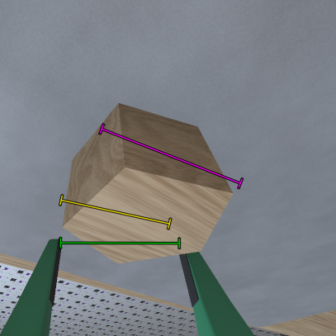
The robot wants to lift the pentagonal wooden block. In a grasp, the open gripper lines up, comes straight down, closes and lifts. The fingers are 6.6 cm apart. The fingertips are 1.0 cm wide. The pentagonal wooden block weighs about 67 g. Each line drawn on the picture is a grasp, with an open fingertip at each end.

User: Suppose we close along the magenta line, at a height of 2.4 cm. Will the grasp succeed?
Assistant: Yes
